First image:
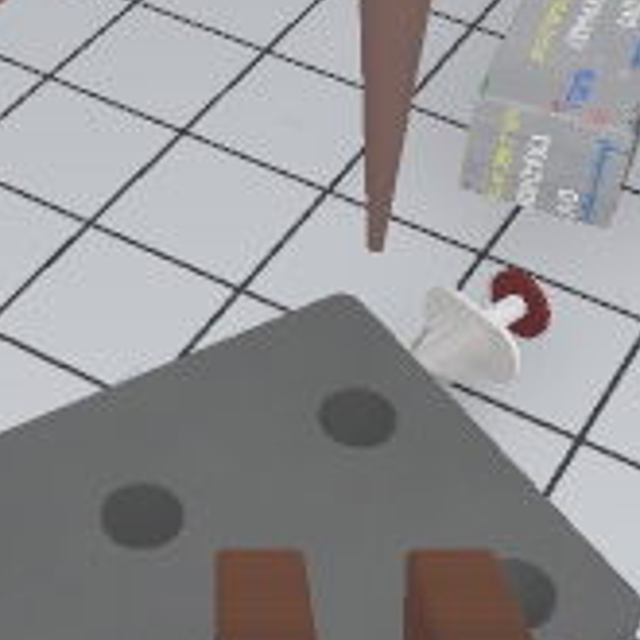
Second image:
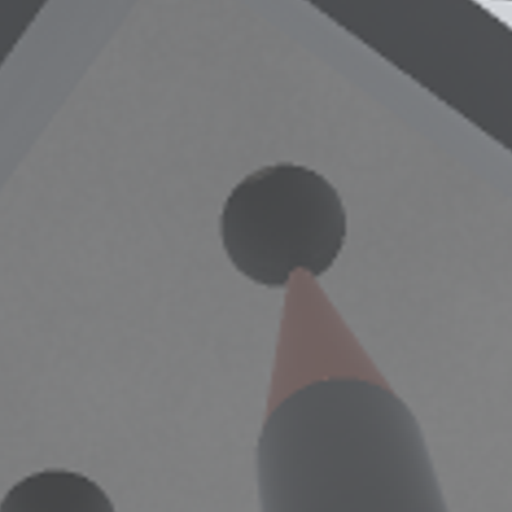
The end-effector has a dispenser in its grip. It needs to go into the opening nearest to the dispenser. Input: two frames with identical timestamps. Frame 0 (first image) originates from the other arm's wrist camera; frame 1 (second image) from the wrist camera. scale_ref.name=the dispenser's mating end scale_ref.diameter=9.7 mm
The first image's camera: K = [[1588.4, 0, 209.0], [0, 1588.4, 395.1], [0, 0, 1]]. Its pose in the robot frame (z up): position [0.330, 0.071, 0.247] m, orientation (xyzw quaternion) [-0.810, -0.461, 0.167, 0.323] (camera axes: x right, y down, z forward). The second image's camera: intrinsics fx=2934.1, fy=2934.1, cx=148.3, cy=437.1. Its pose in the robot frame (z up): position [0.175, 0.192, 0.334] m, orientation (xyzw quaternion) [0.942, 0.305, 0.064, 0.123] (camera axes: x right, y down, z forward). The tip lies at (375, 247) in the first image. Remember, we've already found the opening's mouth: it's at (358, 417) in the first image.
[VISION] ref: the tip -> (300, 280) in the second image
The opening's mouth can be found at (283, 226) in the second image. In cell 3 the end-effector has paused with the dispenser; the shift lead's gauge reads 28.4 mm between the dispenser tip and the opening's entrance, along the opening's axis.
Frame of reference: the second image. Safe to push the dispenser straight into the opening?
Not yet. Swing the dispenser's tail end 3 deg to the right, pivoting on its tip. Shift the dispenser 1 mm to the right and 2 mm toward the bottom of the picture. Then slide it straight in.

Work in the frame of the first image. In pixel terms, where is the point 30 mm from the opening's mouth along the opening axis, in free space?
(382, 249)

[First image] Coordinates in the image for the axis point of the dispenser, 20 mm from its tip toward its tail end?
(386, 112)

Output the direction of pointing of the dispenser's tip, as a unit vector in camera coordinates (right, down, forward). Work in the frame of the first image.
[0.02, 0.69, 0.73]

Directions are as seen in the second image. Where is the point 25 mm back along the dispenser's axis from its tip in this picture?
(319, 363)

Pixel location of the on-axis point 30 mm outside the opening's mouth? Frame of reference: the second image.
(319, 307)

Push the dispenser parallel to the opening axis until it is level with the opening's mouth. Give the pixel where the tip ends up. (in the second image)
(268, 206)

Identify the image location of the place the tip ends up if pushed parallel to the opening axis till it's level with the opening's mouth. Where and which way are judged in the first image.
(353, 405)

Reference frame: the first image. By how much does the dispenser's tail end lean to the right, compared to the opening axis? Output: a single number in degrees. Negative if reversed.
-3

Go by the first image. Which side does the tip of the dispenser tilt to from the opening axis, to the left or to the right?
Right
